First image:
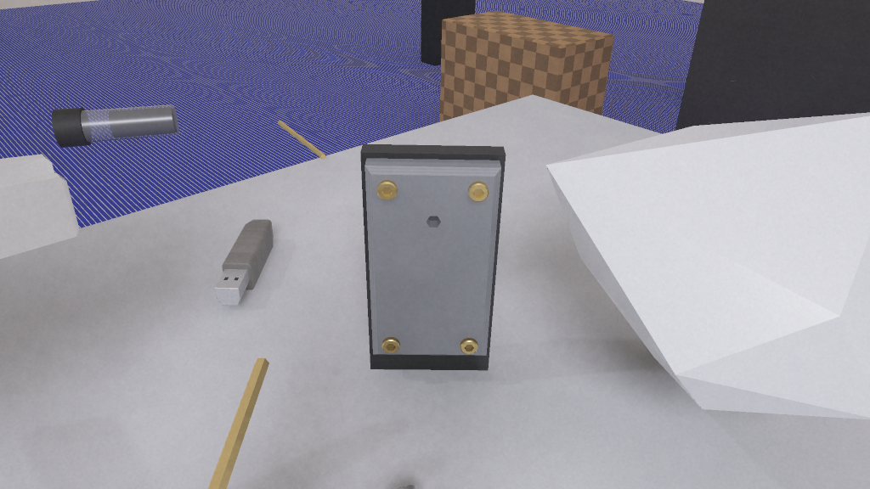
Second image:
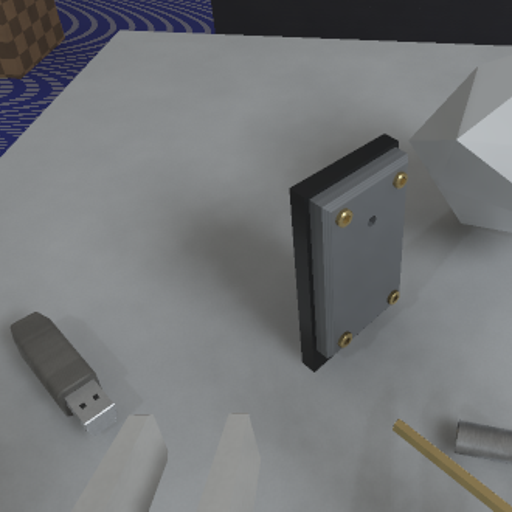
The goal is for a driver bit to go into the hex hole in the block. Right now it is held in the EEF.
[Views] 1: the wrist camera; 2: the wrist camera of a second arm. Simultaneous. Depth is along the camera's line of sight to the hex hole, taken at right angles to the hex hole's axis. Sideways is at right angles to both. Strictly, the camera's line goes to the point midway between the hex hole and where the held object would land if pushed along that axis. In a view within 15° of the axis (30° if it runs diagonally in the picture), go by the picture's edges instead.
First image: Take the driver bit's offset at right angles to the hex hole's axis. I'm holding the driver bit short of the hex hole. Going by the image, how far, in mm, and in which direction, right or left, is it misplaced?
32.3 mm, left
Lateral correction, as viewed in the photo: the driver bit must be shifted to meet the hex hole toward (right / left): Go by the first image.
Right
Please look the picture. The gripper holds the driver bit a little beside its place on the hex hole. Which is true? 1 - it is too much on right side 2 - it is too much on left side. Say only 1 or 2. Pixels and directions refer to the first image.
2
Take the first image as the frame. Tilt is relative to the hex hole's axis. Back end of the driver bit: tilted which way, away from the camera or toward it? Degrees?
Toward the camera, 2°
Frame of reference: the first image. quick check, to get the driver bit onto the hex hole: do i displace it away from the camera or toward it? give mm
toward the camera, 18.3 mm
